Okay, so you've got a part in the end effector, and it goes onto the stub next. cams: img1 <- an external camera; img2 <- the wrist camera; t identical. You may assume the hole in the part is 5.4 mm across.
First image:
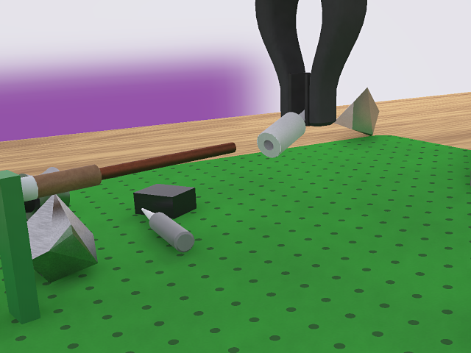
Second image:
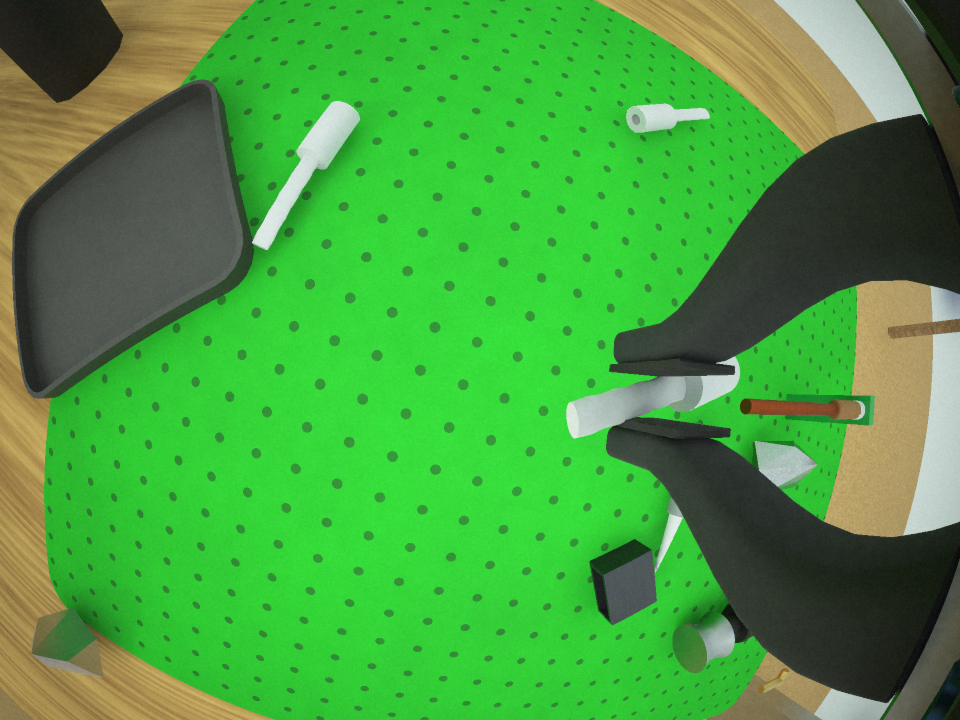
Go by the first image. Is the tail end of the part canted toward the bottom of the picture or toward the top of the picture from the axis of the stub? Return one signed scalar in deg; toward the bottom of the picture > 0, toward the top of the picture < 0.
-18

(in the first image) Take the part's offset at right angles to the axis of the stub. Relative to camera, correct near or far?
Far

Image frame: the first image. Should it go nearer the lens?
No

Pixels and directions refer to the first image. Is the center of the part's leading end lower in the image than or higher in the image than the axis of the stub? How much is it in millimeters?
2.4 mm lower

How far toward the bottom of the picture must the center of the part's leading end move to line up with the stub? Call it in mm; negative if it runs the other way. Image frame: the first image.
-2.4

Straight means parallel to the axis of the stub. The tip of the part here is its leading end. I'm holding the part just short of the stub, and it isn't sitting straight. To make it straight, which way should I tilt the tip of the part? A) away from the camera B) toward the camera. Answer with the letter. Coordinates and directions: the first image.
A
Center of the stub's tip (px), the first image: (232,147)
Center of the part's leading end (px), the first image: (268,145)
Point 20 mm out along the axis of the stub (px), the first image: (264,141)
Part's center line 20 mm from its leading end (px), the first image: (289,127)
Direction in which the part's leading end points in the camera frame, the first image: [-0.57, 0.47, -0.68]
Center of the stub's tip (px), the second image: (745,406)
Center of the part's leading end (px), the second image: (720,370)
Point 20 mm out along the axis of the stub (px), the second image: (704,404)
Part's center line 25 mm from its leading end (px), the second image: (677,386)
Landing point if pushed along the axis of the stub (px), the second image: (747,374)
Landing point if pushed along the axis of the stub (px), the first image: (246,149)

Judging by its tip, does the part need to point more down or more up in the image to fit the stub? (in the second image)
down
